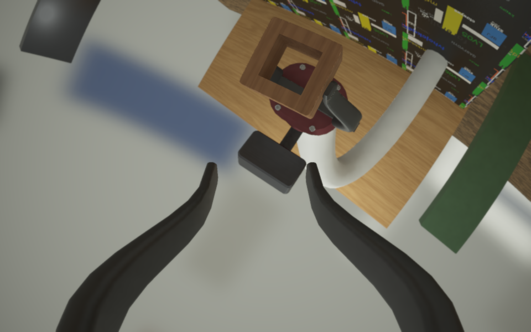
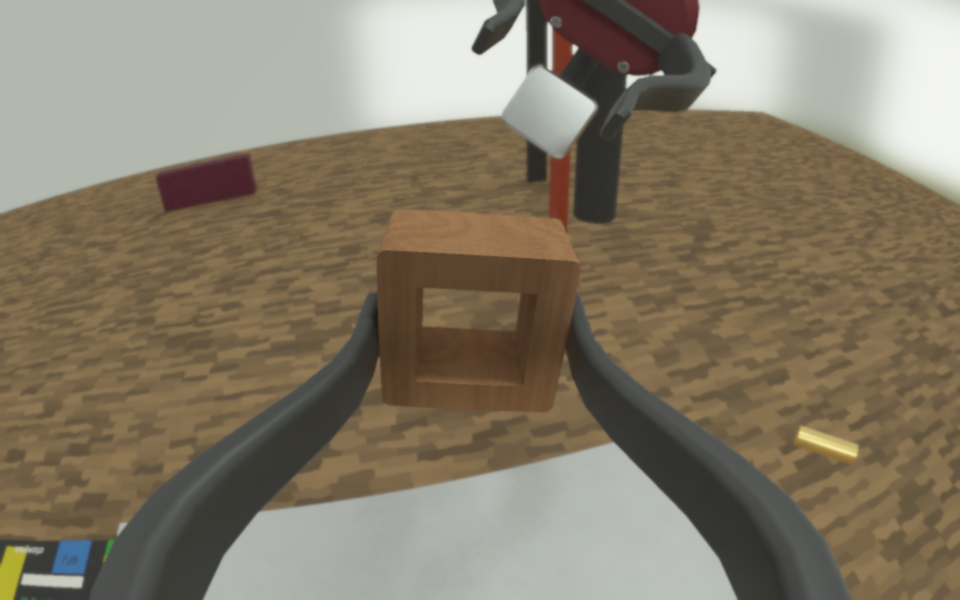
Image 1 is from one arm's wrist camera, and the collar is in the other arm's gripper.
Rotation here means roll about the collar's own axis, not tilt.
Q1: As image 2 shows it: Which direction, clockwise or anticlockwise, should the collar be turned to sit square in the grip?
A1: anticlockwise
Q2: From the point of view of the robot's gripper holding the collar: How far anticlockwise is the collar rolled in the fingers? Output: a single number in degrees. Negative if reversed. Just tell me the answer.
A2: -4
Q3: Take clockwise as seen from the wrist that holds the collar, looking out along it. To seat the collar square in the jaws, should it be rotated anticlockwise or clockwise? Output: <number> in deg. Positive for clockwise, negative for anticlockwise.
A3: -4
